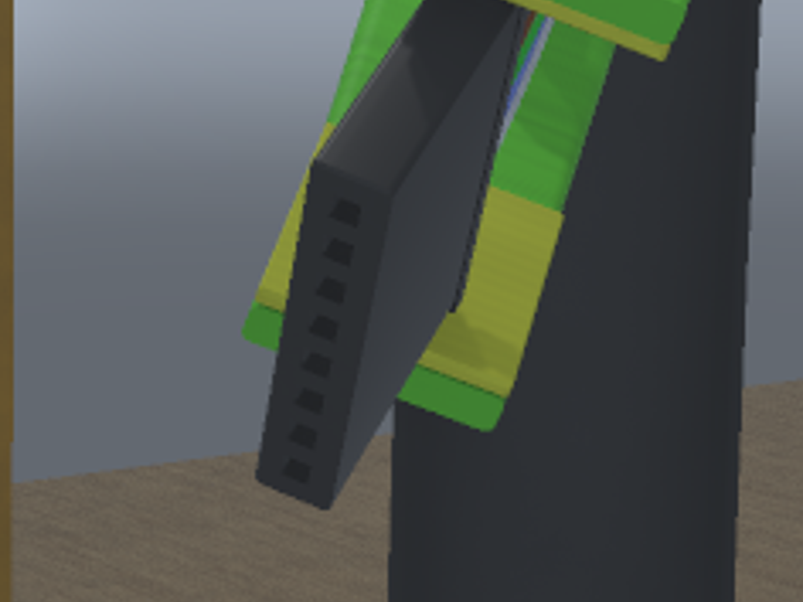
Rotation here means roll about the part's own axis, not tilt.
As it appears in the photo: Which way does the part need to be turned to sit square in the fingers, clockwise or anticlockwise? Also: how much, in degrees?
clockwise, 7°
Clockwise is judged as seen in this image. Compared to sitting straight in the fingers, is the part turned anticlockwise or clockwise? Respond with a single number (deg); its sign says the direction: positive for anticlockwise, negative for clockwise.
7
